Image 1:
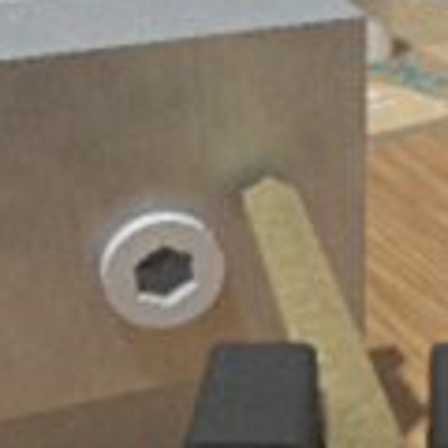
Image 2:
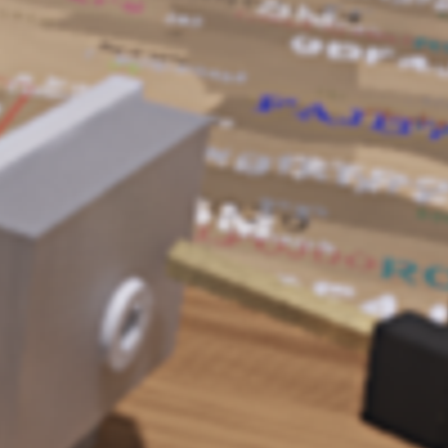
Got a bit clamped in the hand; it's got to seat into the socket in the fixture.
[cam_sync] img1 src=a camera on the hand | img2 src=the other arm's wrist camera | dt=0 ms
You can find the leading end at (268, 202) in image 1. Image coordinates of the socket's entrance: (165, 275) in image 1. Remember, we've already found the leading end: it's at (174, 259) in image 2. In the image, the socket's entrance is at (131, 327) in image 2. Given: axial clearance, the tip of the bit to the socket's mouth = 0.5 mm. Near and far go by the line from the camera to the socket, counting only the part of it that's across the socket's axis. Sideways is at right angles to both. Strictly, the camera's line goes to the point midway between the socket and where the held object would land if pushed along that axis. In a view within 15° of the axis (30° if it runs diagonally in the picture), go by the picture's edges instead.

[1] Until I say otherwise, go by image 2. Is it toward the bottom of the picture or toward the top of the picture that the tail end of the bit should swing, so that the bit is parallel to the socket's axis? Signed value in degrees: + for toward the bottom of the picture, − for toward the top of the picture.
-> -4

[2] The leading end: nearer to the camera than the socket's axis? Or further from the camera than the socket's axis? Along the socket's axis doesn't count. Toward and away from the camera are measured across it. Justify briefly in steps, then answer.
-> Image 2: leading end at (174, 259), socket at (131, 327)
Image 1: leading end at (268, 202), socket at (165, 275)
Let g be the gap along the axis, d the offset away from image 2's camera, and s the offset downward in image 2
s ≈ -11.9 mm
In image 2 it looks 3.0 mm out along the axis: 0.94 g + 0.34 d + 0.01 s = 3.0
In image 1 it looks 13.9 mm across the axis (right is positive): 0.72 d - 0.69 s = 13.9
Solving: g = 0.5 mm, d = 7.9 mm
Answer: Further

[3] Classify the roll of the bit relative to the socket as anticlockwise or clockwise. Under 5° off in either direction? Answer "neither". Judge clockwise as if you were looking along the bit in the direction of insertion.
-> neither

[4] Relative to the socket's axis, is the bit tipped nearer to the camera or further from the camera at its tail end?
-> Nearer

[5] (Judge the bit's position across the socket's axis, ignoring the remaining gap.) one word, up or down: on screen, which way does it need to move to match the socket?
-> down

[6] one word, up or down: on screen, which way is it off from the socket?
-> up
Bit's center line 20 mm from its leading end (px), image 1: (302, 292)
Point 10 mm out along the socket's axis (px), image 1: (187, 319)
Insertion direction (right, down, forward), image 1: [-0.38, -0.54, 0.75]
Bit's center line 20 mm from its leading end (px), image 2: (286, 302)
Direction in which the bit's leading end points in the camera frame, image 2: [-0.78, -0.39, 0.48]
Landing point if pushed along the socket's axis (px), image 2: (171, 258)
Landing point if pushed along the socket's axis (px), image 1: (267, 201)
